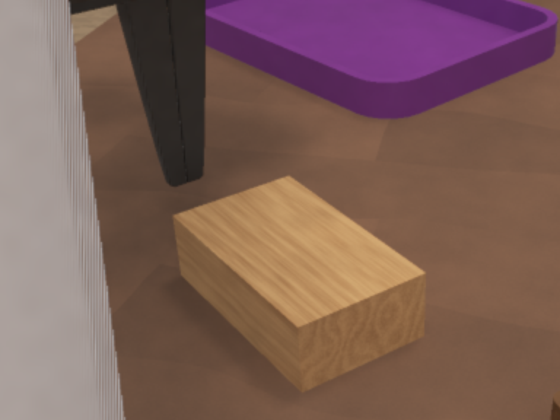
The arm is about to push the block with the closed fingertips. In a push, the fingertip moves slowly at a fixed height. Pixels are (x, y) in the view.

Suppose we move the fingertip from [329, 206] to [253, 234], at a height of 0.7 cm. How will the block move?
It slides, and turns counterclockwise by about 25° (seen from above).
